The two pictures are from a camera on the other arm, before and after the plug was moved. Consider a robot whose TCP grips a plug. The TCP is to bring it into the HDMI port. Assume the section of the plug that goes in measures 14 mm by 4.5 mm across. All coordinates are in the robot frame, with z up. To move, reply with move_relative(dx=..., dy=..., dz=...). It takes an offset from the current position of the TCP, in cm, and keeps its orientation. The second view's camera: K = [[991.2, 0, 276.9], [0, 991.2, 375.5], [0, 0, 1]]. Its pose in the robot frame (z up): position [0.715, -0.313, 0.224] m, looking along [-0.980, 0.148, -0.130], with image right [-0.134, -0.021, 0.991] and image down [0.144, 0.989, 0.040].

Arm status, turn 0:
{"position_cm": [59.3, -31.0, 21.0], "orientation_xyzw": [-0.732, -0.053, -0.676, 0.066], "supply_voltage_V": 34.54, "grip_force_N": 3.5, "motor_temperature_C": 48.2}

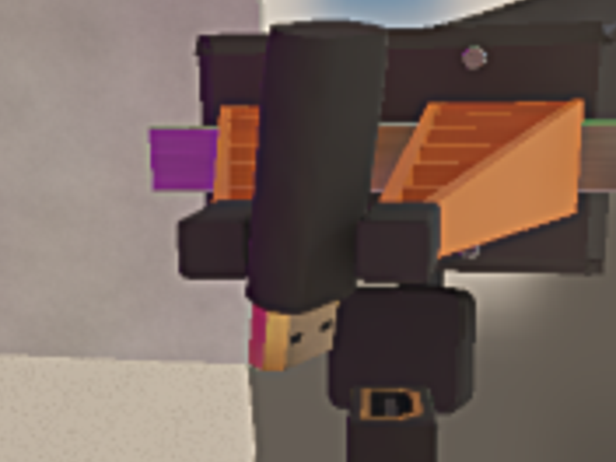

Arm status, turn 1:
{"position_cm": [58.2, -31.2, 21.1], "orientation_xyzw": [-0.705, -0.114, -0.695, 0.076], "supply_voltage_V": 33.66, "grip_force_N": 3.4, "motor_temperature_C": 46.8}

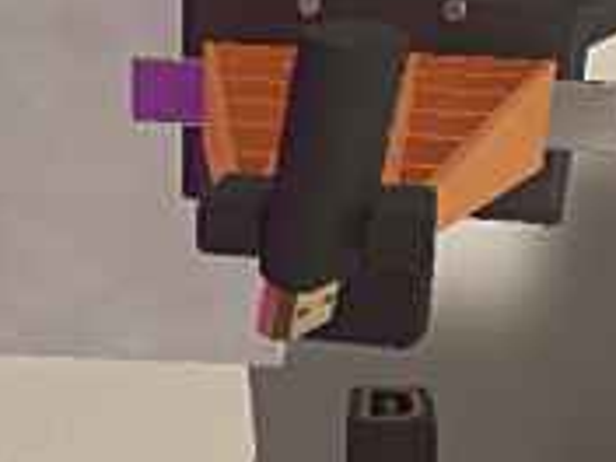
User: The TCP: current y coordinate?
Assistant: -31.2 cm
